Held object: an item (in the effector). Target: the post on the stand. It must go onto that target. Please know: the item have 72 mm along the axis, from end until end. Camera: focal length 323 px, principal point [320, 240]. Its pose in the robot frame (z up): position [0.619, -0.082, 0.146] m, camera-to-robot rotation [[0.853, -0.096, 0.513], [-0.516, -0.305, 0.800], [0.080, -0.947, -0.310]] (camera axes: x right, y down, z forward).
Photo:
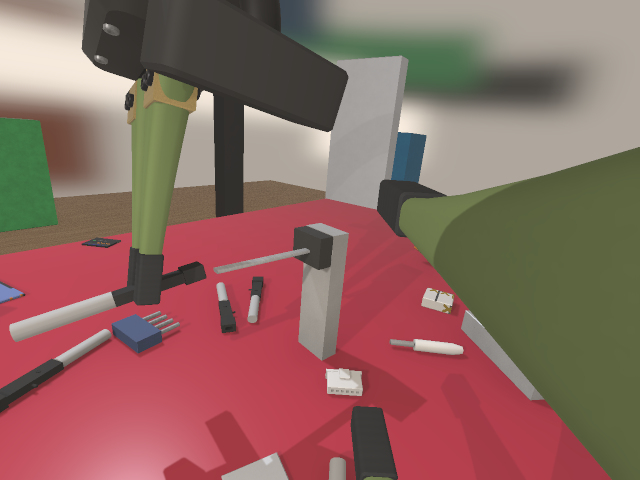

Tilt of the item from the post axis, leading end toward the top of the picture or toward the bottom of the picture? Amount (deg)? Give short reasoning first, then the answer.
Leading end at [202, 269]
50 mm back along its center line: [82, 309]
If it were straight, that would be at [78, 295]
The difference has a component of 14.8 px toward the bottom of the picture
At about 2.46 px/mm, that's 14.8 / 2.46 = 6.0 mm
Its back end leans asin(6.0 / 50) = 7° that way, so its leading end points toward the top of the picture
Answer: up, 7 degrees
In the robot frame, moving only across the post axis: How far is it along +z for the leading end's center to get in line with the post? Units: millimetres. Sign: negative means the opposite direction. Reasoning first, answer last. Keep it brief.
Move toward the bottom of the picture ≈ 2.1 mm, along [0.08, -0.42, -0.90]
Move to the far side ≈ -5.1 mm, along [-0.16, 0.89, -0.43]
z: 2.1 × -0.9 + -5.1 × -0.43 = 0.3 mm
Answer: 0.3
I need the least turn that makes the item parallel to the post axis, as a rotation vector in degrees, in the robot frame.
[-2, 10, 4]
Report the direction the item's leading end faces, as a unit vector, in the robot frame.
[0.98, 0.11, 0.17]
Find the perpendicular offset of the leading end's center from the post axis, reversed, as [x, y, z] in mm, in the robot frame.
[1.0, -5.4, 0.3]
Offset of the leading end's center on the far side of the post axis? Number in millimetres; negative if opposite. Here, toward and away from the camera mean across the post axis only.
5.1
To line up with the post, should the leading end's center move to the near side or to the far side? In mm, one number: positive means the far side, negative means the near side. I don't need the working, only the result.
-5.1
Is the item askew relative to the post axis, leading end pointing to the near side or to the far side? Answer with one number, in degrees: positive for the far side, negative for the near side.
-8
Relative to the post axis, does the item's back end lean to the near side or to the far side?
far side
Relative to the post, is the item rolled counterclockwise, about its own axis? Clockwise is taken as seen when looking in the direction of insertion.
yes
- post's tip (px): [215, 270]
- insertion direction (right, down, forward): [0.75, -0.15, 0.65]
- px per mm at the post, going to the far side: 0.8
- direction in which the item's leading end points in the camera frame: [0.79, -0.29, 0.54]
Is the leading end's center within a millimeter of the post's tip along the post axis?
no
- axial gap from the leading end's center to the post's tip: 4.6 mm
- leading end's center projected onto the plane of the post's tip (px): [211, 267]
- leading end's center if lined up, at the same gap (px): [206, 272]
